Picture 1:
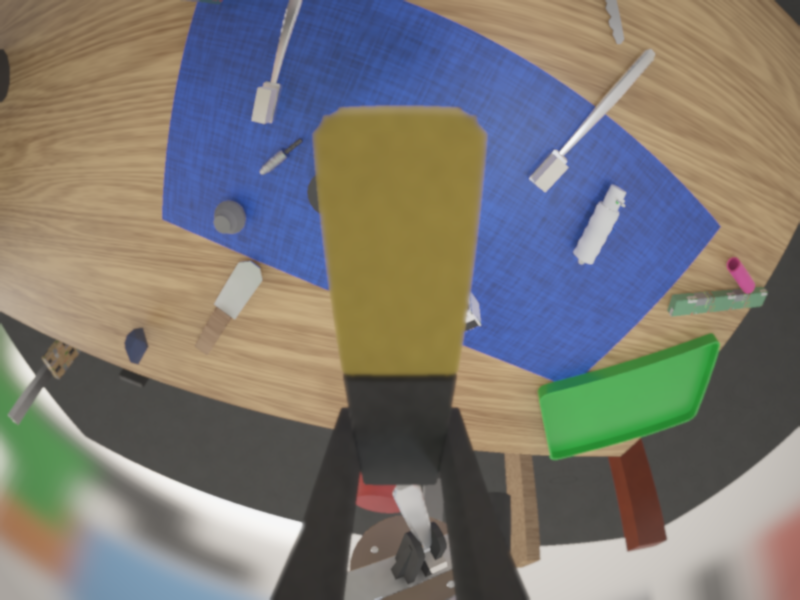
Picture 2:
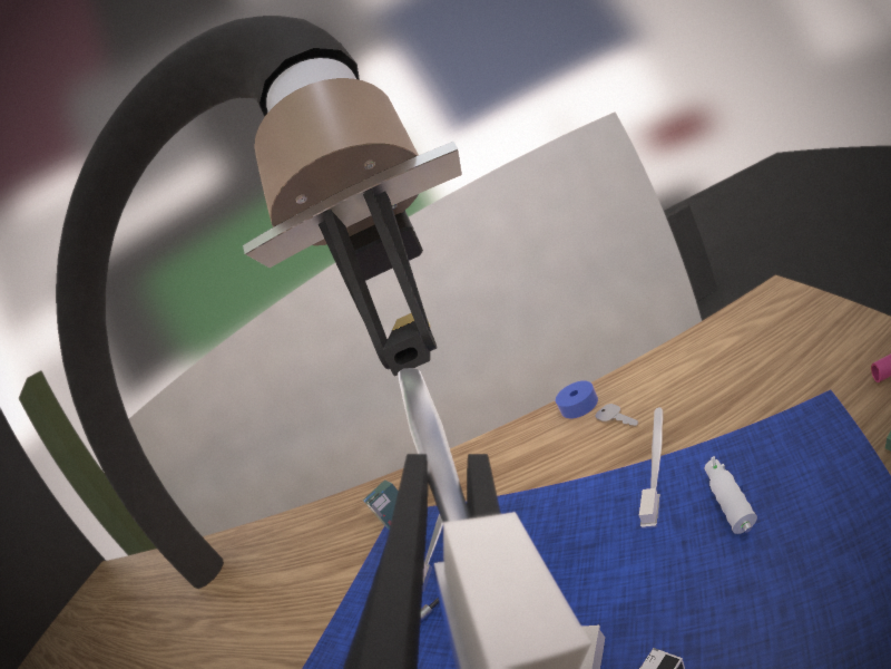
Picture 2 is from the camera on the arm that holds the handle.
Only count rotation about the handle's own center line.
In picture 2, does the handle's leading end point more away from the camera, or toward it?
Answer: Away
